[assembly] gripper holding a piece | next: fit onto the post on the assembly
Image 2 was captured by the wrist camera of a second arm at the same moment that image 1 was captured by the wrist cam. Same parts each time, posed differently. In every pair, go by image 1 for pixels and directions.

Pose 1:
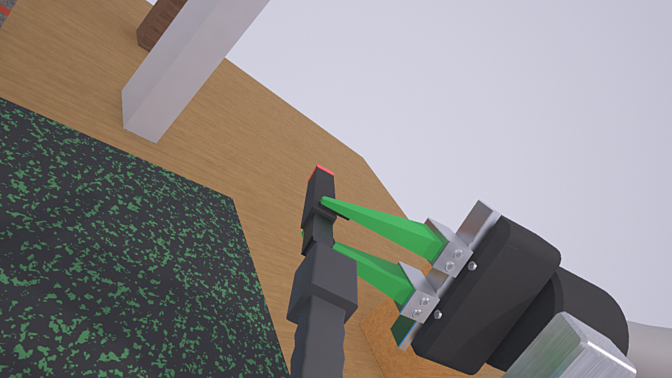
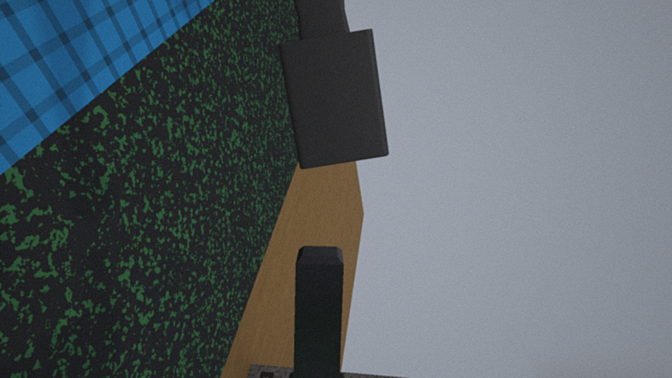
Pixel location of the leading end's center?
(325, 267)

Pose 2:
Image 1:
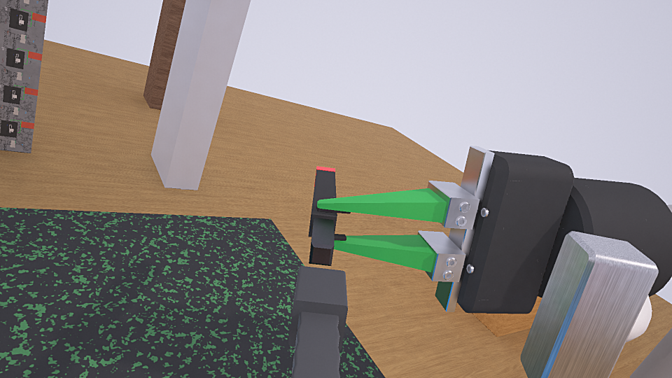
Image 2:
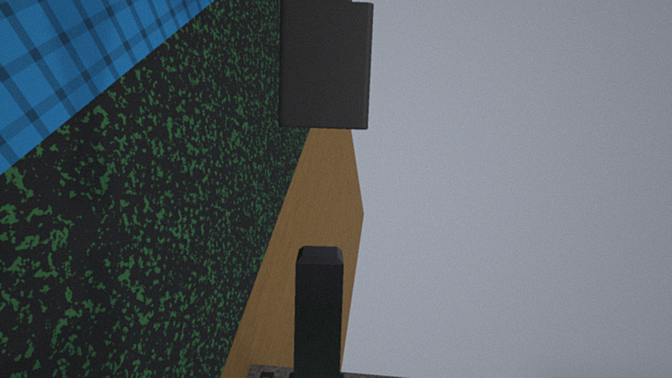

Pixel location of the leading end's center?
(319, 288)
